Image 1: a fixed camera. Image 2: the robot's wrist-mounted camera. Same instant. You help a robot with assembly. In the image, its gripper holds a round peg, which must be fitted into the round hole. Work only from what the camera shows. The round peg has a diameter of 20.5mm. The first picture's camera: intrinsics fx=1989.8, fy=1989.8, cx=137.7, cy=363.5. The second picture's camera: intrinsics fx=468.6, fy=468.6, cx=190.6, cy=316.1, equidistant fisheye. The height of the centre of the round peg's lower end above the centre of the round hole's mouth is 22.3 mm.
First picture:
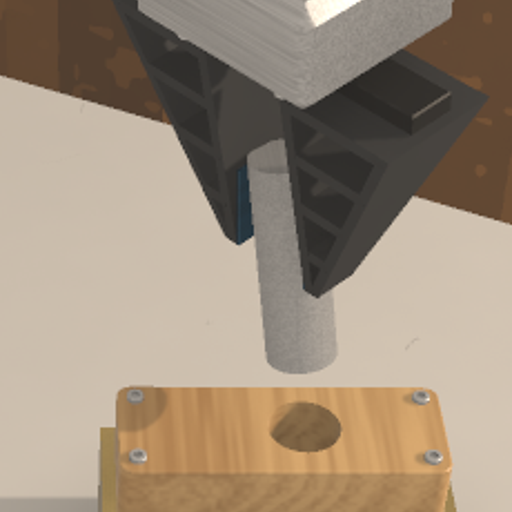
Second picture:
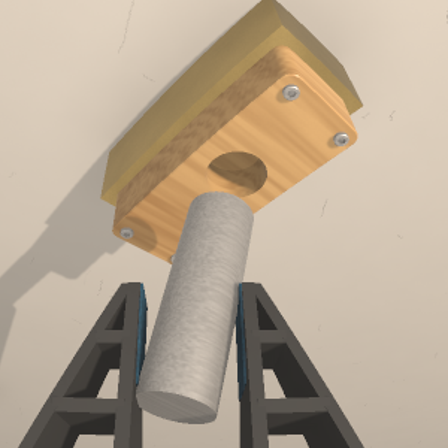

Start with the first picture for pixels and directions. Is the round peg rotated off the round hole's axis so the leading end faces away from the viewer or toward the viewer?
toward
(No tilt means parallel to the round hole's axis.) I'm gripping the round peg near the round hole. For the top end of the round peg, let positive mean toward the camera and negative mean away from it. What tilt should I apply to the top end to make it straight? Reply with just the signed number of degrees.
7
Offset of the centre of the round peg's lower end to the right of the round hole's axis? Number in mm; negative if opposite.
-3.2
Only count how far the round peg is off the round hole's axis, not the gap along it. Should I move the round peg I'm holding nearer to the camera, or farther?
I should move it nearer.
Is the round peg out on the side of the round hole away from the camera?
Yes
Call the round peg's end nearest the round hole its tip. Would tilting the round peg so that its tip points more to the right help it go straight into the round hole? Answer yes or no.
no
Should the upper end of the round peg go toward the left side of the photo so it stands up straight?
No
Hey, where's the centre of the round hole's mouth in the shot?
[304, 426]
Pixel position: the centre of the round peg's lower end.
[301, 354]
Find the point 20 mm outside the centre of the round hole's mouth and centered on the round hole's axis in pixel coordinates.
[310, 375]
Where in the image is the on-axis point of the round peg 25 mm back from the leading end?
[295, 279]
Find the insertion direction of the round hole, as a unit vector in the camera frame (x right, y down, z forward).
[-0.04, 0.75, 0.66]
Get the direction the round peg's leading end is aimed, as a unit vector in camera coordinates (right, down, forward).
[0.12, 0.83, 0.54]
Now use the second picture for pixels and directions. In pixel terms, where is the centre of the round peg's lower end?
[221, 215]
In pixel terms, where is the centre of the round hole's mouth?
[236, 175]
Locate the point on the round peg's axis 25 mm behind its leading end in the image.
[205, 279]
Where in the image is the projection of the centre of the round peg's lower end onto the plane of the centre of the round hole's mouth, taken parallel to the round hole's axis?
[218, 169]
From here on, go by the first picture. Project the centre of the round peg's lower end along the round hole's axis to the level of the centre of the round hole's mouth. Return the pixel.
[294, 411]
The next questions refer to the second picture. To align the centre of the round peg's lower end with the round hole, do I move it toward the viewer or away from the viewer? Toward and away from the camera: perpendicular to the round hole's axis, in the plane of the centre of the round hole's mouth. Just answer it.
away
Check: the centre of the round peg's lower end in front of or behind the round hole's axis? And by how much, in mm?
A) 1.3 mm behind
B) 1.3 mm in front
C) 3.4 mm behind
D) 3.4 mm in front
D
